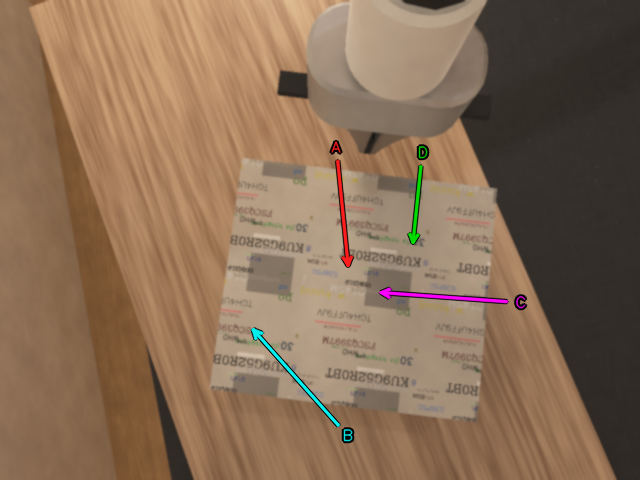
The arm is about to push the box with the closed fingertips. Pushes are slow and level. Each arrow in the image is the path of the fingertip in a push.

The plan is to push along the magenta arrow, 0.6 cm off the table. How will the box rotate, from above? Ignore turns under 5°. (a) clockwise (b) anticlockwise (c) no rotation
c
